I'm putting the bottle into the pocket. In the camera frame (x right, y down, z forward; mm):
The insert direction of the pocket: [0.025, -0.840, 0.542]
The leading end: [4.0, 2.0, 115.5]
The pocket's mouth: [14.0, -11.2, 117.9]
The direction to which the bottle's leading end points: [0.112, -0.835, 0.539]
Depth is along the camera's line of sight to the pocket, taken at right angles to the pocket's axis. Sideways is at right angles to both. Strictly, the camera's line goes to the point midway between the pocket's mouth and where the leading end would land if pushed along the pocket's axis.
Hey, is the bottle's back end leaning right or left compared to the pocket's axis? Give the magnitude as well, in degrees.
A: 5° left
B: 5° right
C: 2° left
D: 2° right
A
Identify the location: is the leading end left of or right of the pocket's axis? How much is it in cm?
1.0 cm left
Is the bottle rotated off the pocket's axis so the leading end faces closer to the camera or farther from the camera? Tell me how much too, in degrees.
0°
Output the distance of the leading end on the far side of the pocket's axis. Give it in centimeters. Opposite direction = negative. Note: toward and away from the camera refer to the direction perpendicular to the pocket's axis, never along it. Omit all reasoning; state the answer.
+0.4
